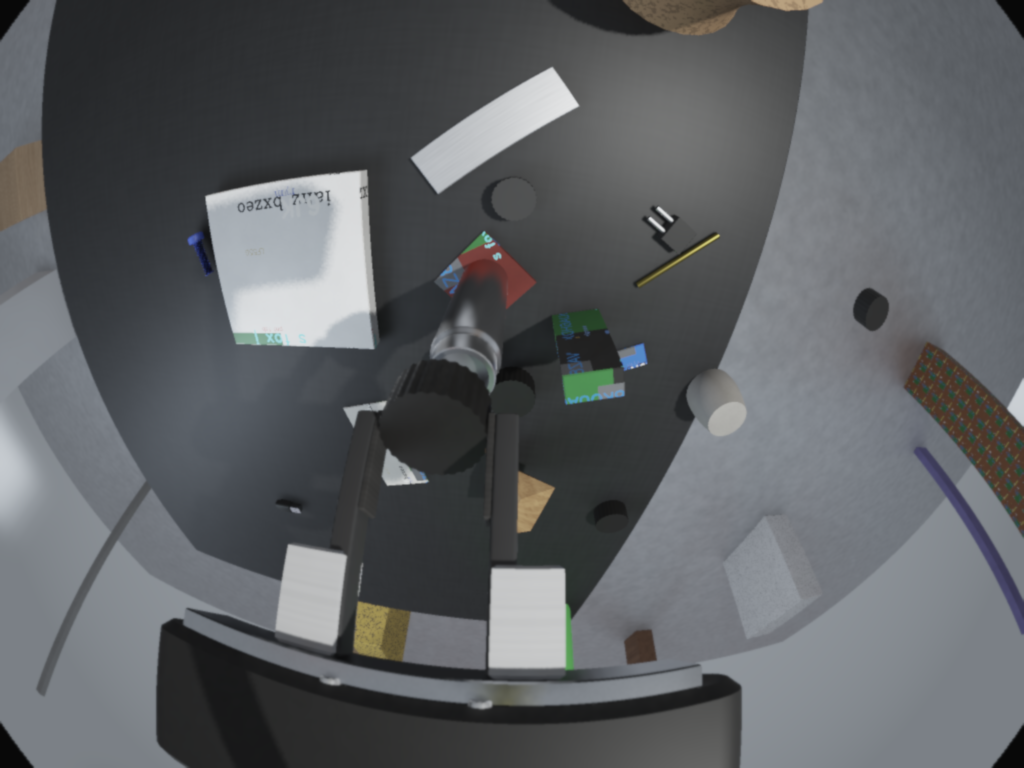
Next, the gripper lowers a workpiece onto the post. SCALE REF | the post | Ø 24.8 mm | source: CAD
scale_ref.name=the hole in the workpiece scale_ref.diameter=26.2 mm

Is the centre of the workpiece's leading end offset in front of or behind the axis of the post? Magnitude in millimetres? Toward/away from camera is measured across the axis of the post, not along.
1.4 mm in front
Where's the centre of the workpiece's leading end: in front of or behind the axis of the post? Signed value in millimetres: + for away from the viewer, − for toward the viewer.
-1.4
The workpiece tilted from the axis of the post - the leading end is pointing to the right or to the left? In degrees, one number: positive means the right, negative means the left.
+0.2
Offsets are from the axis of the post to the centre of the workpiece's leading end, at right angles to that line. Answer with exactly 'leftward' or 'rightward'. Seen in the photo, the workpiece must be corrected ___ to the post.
rightward
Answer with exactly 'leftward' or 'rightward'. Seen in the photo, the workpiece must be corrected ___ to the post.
rightward
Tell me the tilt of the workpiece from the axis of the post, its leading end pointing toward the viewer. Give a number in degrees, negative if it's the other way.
0.0
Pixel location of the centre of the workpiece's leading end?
[441, 401]
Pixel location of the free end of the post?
[460, 378]
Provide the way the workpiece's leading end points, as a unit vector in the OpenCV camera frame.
[0.02, -0.56, 0.83]
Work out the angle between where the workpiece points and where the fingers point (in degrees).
20.9
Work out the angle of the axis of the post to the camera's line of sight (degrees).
34.4
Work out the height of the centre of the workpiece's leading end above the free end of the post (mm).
17.3
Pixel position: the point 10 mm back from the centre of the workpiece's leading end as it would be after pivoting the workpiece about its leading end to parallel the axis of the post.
[436, 422]
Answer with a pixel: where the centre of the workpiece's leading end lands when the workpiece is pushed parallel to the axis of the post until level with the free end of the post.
[450, 371]
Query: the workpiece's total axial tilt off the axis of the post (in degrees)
0.2
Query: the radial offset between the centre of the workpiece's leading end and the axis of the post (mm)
4.4
